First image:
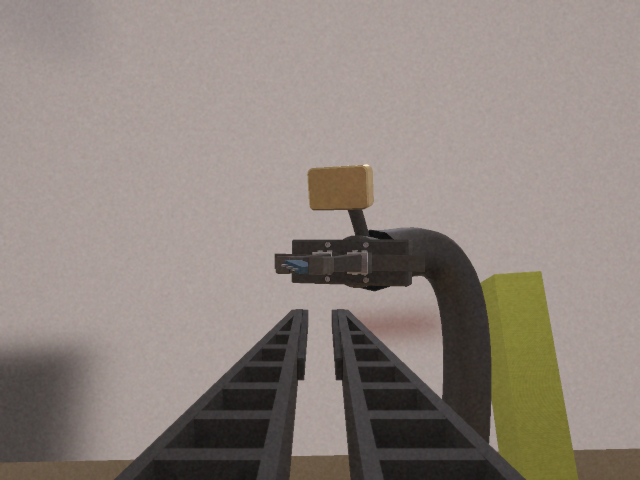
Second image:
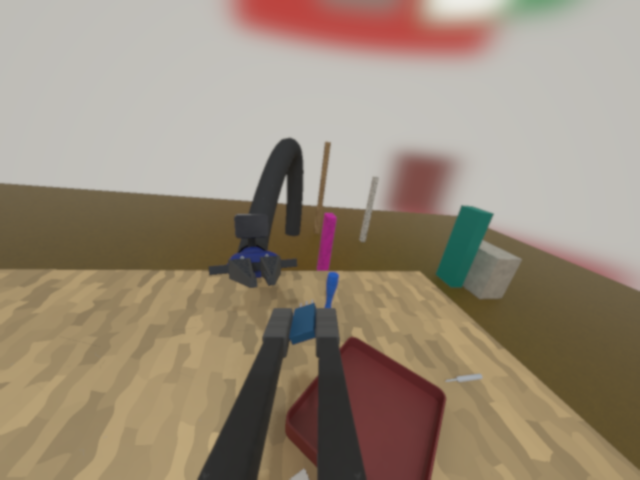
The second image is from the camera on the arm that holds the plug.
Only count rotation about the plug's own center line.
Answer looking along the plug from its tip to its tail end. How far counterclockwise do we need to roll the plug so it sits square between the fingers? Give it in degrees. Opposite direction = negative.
19.6
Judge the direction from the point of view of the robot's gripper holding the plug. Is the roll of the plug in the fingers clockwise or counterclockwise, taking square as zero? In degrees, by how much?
Counterclockwise, 19.6°
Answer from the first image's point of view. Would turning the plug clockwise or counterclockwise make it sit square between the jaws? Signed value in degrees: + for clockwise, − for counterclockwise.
-19.6
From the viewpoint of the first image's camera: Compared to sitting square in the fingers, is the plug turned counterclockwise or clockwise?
Clockwise
